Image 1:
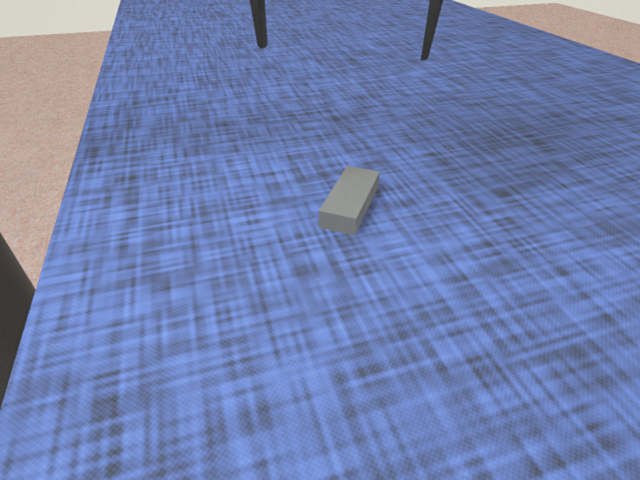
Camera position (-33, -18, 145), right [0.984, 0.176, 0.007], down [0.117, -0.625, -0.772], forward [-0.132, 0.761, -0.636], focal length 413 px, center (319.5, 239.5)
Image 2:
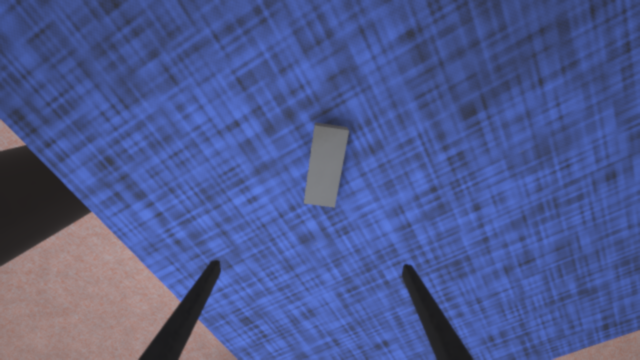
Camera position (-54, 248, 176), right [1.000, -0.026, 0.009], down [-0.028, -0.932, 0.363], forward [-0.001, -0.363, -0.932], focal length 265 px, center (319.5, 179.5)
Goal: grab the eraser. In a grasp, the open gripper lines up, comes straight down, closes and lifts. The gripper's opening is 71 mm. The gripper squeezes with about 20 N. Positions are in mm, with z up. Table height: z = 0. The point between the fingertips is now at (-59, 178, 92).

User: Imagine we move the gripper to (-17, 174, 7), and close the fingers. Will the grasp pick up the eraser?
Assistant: No.

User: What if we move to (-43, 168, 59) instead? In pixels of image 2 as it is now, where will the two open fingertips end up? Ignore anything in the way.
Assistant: (274, 238) and (411, 241)

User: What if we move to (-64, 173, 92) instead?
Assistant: (207, 278) and (386, 281)
